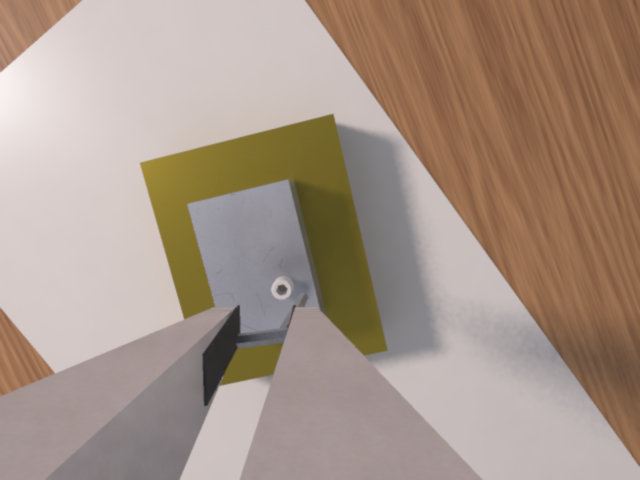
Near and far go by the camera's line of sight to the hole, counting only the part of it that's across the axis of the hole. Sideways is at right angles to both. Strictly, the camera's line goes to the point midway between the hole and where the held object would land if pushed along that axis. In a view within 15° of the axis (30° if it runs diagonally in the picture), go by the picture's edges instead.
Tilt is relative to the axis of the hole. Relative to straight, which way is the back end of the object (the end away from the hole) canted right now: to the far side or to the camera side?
Far side
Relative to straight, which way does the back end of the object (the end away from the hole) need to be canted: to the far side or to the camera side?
Camera side
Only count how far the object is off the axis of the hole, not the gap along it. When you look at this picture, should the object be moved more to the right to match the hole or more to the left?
left
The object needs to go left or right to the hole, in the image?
Left
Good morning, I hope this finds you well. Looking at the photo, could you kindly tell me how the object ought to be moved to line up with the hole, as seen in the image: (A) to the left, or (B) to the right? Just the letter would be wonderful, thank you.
A
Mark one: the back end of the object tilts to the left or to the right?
left
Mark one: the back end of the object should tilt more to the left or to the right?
right
